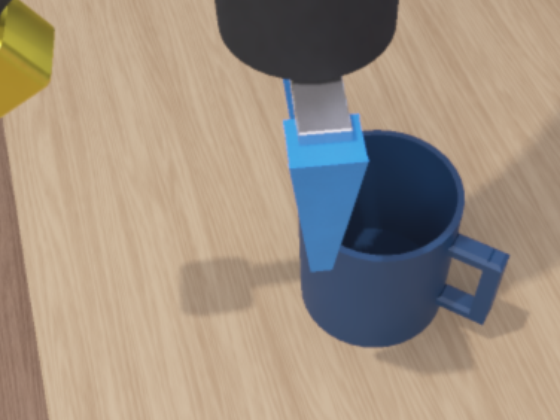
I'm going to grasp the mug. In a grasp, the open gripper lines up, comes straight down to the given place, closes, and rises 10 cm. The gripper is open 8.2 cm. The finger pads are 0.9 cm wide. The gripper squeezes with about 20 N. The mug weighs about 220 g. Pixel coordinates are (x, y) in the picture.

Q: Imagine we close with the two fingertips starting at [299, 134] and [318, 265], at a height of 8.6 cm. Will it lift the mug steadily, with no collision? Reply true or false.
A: false
